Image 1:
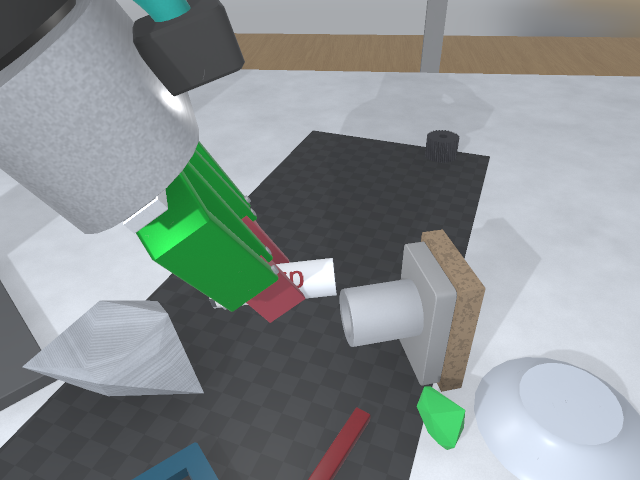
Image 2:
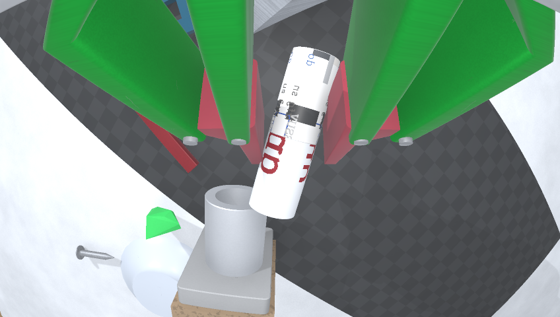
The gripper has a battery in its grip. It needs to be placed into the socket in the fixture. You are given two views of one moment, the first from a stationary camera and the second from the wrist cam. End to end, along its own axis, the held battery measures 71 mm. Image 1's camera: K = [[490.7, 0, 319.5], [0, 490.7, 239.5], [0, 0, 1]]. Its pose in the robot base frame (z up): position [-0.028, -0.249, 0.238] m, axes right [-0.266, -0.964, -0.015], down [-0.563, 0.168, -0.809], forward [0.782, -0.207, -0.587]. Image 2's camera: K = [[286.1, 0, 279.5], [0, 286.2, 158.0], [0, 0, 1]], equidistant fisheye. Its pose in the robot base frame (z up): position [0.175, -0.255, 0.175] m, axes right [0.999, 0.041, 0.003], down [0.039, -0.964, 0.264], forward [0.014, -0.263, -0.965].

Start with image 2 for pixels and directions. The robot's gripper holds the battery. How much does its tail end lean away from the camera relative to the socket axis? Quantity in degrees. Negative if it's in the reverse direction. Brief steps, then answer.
If it were straight, the battery would be seen about 65° from end-on
It's seen about 71° from end-on
Its tail end leans 71 - 65 = 6° away from the camera, so its tip points toward the camera
Final answer: 6
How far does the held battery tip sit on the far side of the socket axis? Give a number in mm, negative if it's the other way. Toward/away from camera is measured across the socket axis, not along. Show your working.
Image 2: tip at (271, 209), socket at (236, 196)
Image 1: tip at (335, 276), socket at (346, 317)
Let g be the gap along the axis, d the offset away from image 2's camera, and s the offset to the right in image 2
s ≈ 16.9 mm
In image 2 it looks -5.1 mm out along the axis: 0.92 g + 0.4 d - 0.03 s = -5.1
In image 1 it looks -23.6 mm across the axis (down is positive): 0.73 d - 0.68 s = -23.6
Solving: g = 2.2 mm, d = -16.6 mm
Final answer: -16.6
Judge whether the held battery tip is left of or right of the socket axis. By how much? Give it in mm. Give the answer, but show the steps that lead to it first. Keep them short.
Tip at (271, 209), socket at (236, 196)
Gap along the axis ≈ 2.1 mm
Pushed straight in, it lands at (271, 213)
Its miss has a component of 35.8 px right
Scale that way ≈ 2.11 px/mm
Offset = 35.8 / 2.11 = 17.0 mm
Final answer: Right, 17.0 mm
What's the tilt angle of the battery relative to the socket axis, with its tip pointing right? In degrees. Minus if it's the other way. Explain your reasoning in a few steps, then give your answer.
Tip at (271, 209)
50 mm back along its center line: (303, 99)
If it were straight, that would be at (283, 95)
The difference has a component of 21.9 px right
At about 2.42 px/mm, that's 21.9 / 2.42 = 9.0 mm
Its tail end leans asin(9.0 / 50) = 10° that way, so its tip points left
Final answer: -10
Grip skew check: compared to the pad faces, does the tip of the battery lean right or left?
Left
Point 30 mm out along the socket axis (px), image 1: (292, 326)
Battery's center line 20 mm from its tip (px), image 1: (300, 280)
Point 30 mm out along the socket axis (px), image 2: (240, 137)
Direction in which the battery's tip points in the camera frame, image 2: [-0.27, 0.95, 0.16]
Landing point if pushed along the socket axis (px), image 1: (338, 275)
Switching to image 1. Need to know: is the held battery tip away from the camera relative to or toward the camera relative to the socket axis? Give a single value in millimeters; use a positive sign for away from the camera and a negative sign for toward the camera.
2.2
